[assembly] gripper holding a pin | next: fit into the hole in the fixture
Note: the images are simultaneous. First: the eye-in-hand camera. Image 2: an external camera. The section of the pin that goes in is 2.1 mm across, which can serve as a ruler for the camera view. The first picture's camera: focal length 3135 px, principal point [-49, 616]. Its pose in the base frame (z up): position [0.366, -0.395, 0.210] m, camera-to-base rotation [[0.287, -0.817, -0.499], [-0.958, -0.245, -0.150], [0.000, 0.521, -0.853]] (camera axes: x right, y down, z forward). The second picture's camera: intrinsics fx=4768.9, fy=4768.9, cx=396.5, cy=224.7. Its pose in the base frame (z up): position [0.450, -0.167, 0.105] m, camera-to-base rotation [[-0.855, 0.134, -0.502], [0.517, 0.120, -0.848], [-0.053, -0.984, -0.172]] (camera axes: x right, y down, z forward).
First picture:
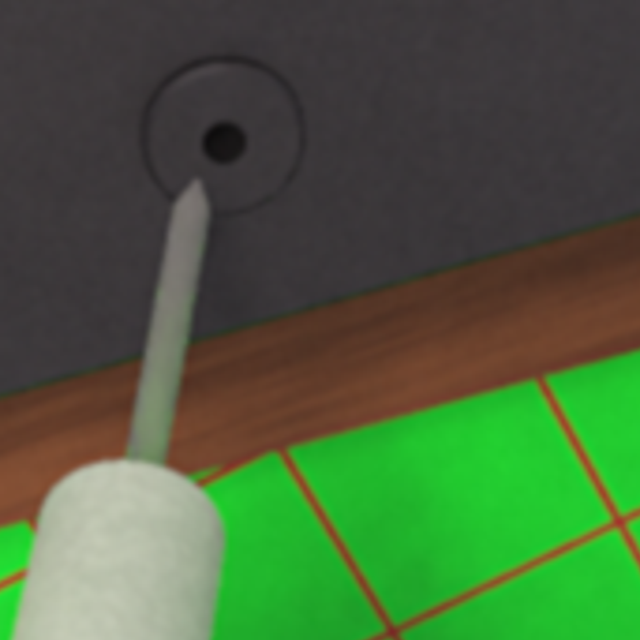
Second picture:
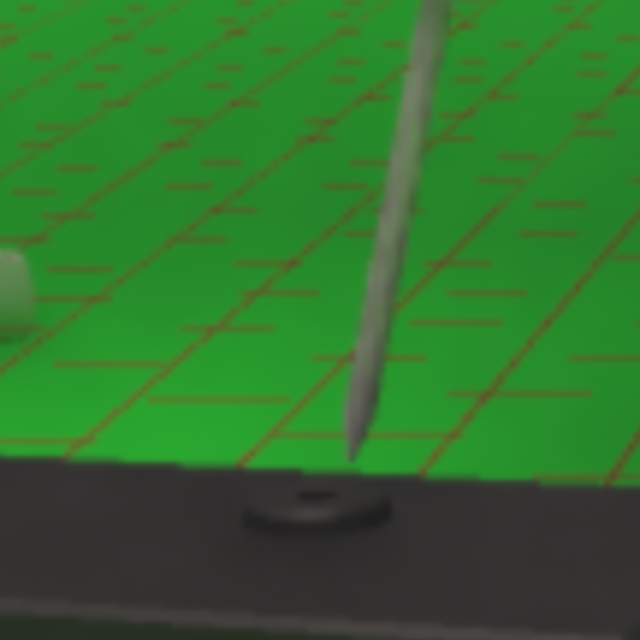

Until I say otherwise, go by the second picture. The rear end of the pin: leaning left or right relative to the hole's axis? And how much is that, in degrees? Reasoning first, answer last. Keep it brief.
Tip at [350, 462]
20 mm back along its center line: [406, 164]
If it were straight, that would be at [333, 160]
The difference has a component of 72.6 px right
At about 15.48 px/mm, that's 72.6 / 15.48 = 4.7 mm
Its rear end leans asin(4.7 / 20) = 14° that way, so its tip points left
=> Right, 14°
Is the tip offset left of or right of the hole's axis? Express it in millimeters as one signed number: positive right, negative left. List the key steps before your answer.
Tip at [350, 462], hole at [316, 495]
Gap along the axis ≈ 2.0 mm
Pushed straight in, it lands at [352, 493]
Its miss has a component of 35.8 px right
Scale that way ≈ 15.31 px/mm
Offset = 35.8 / 15.31 = 2.3 mm
=> +2.3
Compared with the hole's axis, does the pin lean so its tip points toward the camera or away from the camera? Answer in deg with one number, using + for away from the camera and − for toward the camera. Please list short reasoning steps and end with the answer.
If it were straight, the pin would be seen about 77° from end-on
It's seen about 78° from end-on
Its rear end leans 78 - 77 = 1° away from the camera, so its tip points toward the camera
=> -1
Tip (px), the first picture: [197, 181]
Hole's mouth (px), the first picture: [224, 143]
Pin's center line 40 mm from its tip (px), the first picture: [115, 618]
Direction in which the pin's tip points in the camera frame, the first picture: [0.16, -0.65, 0.74]
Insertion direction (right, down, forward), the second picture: [0.05, 0.98, 0.17]
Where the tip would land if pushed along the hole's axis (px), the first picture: [194, 167]
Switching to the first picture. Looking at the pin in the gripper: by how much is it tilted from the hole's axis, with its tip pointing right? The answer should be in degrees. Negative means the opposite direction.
+11
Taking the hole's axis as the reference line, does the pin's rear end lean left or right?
Left
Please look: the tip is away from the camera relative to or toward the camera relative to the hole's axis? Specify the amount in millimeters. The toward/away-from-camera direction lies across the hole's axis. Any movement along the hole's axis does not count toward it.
Away, 1.2 mm
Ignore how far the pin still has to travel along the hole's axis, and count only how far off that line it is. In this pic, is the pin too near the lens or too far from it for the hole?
Too far
